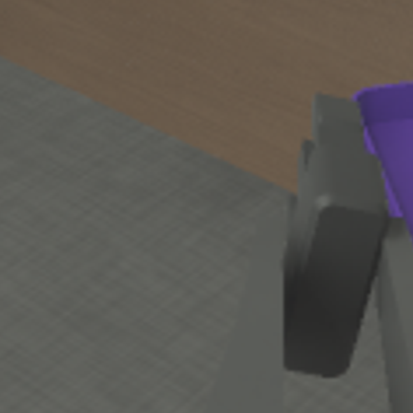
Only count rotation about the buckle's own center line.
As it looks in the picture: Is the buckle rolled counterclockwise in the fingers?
no
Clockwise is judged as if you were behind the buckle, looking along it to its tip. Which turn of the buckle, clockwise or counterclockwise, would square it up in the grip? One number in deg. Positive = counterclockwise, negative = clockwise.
+12.3
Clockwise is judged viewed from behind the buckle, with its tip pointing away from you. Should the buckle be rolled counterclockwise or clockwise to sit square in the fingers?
counterclockwise
